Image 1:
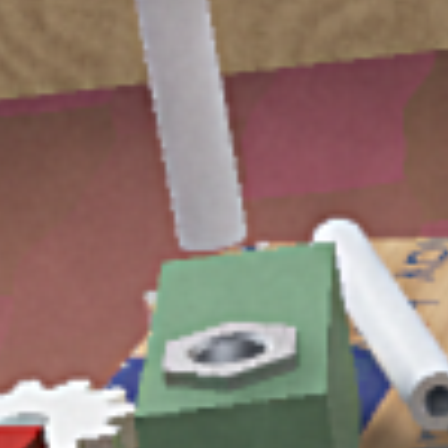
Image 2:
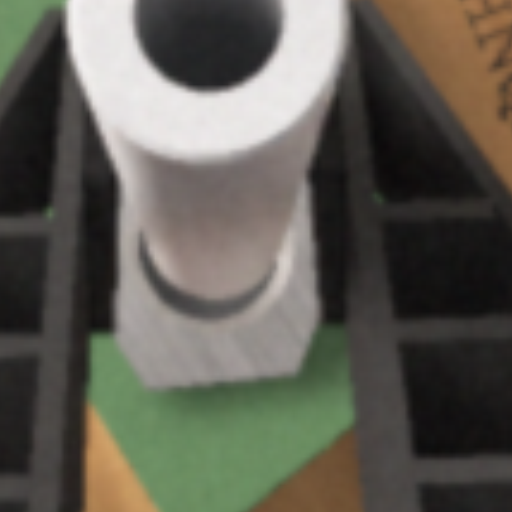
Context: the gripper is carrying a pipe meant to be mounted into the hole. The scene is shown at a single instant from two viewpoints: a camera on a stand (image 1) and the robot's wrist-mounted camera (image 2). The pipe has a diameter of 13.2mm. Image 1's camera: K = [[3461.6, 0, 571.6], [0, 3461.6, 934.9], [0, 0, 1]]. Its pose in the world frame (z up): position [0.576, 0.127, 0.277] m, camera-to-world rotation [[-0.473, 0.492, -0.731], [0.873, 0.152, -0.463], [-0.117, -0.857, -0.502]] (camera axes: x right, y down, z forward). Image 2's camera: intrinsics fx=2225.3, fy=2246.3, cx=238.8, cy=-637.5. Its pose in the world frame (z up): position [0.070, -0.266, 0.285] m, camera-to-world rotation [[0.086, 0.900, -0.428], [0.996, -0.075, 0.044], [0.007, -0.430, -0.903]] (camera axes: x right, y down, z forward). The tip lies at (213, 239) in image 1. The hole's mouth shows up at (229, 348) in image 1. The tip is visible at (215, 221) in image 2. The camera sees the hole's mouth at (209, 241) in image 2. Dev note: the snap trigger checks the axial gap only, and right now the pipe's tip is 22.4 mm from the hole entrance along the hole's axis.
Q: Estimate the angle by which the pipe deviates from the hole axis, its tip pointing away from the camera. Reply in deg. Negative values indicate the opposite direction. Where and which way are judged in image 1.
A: 0
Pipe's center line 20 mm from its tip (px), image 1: (195, 139)
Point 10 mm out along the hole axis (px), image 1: (221, 300)
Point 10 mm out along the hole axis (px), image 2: (209, 233)
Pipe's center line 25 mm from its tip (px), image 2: (214, 195)
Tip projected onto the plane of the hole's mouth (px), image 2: (216, 240)
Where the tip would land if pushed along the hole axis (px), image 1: (232, 348)
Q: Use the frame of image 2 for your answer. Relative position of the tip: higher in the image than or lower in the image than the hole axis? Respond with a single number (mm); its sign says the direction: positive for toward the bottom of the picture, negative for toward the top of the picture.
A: -0.1
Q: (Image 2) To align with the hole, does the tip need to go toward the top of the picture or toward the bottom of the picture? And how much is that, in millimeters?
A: 0.1 mm down
